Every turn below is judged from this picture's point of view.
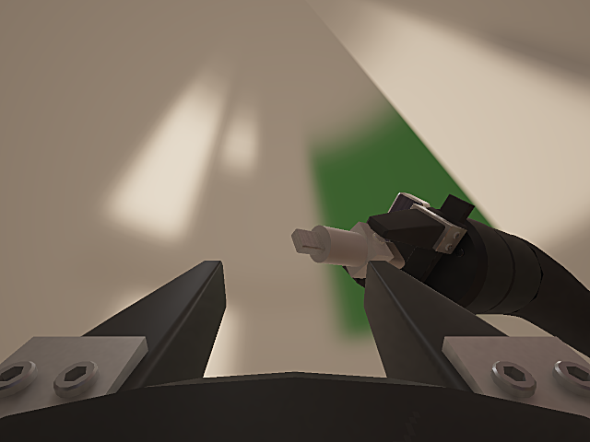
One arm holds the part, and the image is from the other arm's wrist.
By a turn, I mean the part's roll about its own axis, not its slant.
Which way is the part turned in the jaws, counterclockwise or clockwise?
Clockwise

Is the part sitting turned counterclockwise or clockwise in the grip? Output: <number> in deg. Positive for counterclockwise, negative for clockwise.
-19
